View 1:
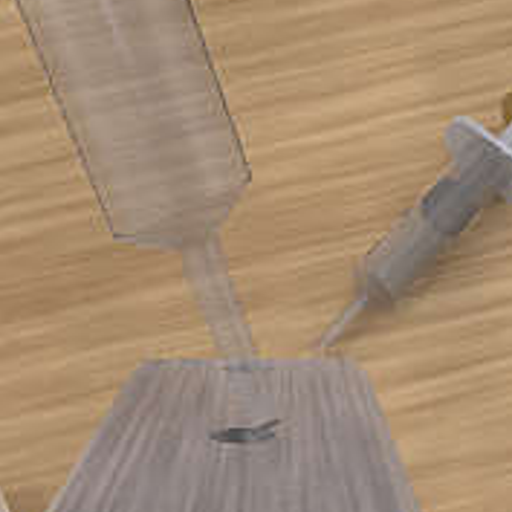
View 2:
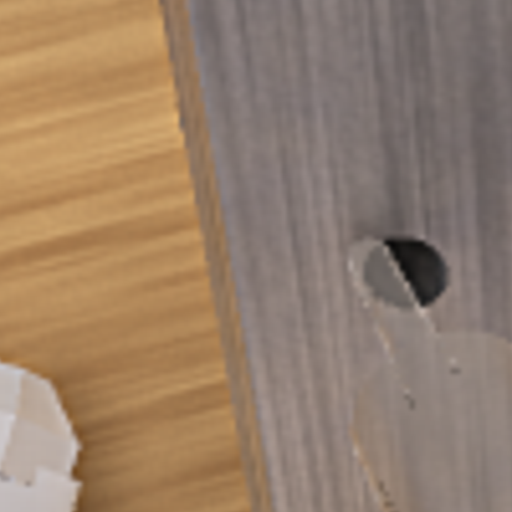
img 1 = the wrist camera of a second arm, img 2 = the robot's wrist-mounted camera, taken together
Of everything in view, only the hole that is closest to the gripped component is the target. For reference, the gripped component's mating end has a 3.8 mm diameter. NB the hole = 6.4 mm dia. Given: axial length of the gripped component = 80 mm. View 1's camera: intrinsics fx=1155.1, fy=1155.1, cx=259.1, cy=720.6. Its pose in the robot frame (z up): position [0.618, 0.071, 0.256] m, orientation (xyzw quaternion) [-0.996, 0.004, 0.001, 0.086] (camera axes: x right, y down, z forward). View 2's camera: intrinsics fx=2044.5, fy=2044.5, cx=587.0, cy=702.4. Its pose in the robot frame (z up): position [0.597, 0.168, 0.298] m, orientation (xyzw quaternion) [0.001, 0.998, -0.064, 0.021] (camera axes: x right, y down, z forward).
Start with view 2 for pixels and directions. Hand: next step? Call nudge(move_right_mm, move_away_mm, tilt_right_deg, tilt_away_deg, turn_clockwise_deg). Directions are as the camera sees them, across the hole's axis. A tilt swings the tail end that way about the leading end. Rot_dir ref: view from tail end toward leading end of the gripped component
nudge(2.9, 1.8, -20, 5, 0)
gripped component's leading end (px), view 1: (266, 425)
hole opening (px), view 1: (241, 435)
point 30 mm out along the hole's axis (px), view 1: (236, 76)
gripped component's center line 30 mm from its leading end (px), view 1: (134, 83)
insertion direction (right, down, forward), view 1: [0.01, 0.89, 0.45]
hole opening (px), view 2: (405, 273)
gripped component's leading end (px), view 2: (368, 257)
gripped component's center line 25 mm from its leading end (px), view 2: (469, 458)
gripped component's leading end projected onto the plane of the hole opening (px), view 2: (370, 246)
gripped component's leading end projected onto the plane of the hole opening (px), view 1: (266, 441)

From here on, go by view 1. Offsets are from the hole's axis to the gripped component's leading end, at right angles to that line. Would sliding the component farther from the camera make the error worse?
No

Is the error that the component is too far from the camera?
No
